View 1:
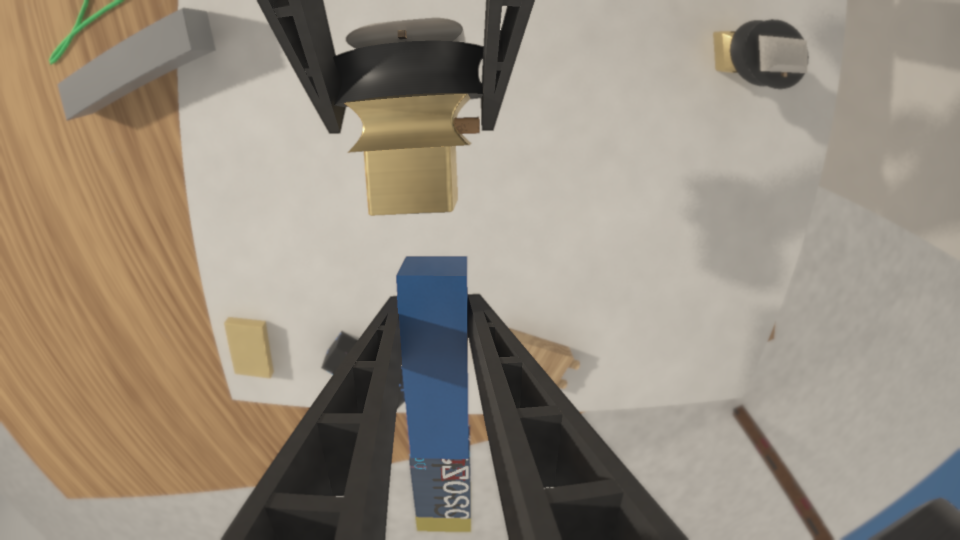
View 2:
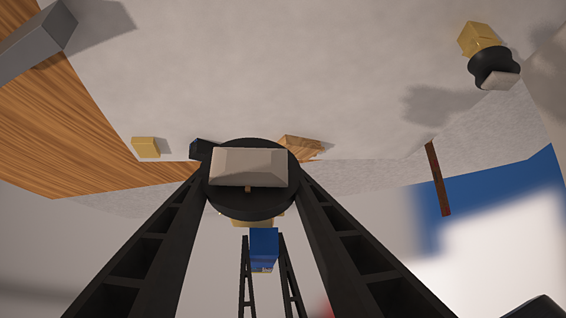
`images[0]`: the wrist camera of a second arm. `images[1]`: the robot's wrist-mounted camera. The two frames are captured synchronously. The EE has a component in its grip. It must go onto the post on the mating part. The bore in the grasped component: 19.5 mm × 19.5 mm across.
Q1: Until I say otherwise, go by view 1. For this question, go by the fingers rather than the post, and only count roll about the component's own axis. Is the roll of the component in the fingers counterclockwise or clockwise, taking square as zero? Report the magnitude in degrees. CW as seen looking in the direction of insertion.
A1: clockwise, 3 deg

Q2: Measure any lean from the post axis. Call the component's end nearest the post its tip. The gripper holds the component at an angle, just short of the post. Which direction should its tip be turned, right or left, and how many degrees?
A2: Left, 2 degrees

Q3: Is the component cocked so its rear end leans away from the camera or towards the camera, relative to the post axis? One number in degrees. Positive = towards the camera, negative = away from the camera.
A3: 0

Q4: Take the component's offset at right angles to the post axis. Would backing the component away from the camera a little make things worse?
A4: Yes

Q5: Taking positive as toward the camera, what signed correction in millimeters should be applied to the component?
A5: +18.3 mm

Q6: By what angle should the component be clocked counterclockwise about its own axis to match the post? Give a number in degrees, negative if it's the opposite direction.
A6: +2

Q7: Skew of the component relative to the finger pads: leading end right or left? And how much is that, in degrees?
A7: right, 2 deg
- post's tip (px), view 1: [434, 265]
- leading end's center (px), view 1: [416, 206]
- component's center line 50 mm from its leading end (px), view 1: [408, 46]
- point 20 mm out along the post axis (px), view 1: [432, 194]
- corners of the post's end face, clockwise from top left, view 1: [405, 256], [467, 256], [466, 275], [395, 275]
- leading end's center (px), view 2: [253, 208]
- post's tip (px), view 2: [264, 241]
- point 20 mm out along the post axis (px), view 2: [265, 233]
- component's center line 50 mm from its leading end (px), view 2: [249, 169]
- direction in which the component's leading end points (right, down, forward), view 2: [-0.06, 0.51, 0.86]
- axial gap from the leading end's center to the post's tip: 13.5 mm
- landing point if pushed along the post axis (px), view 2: [253, 215]
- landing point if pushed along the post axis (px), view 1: [417, 248]

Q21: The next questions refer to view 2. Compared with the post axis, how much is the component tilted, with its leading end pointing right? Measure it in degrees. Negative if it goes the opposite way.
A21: +2

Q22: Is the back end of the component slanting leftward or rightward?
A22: It slants leftward.
